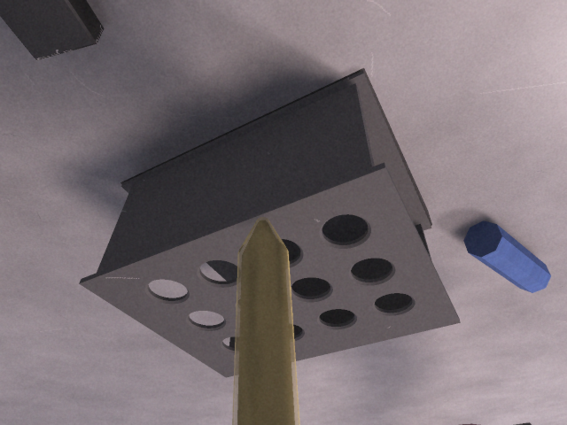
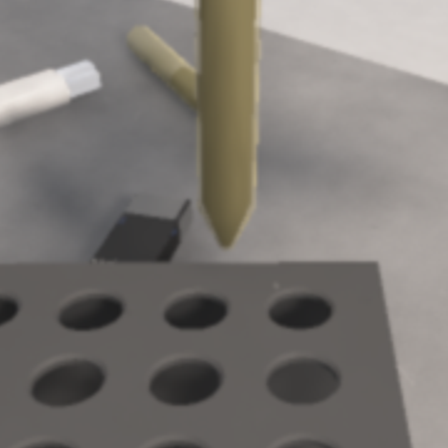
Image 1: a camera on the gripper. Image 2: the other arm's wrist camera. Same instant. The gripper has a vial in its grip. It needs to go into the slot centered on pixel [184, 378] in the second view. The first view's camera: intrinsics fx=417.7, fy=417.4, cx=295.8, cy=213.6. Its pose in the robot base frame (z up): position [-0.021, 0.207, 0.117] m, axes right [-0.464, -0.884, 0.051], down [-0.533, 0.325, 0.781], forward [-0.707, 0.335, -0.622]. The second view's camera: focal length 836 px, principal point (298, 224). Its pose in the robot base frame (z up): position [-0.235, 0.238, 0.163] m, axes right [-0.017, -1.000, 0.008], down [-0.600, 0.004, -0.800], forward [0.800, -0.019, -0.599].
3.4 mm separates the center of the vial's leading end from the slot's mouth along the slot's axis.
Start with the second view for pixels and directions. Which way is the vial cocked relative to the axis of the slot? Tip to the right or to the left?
left
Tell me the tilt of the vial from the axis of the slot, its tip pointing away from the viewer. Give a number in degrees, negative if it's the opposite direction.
3
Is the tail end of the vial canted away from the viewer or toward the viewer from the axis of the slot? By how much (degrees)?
3 deg toward
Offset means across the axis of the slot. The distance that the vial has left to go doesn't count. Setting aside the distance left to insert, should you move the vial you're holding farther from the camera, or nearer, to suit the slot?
Nearer
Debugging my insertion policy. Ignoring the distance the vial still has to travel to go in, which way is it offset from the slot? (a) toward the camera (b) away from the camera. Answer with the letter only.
b
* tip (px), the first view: (262, 220)
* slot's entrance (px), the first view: (310, 290)
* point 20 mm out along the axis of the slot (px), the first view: (312, 348)
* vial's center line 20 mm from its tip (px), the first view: (263, 287)
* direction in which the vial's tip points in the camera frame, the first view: [-0.07, -0.73, 0.68]
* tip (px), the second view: (226, 246)
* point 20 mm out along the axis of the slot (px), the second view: (177, 285)
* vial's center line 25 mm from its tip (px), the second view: (226, 144)
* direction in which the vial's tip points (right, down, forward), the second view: [-0.05, 0.83, 0.55]
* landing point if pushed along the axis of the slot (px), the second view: (226, 260)
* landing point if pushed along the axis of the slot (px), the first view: (263, 211)
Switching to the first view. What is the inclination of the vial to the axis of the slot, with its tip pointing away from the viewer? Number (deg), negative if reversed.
-1
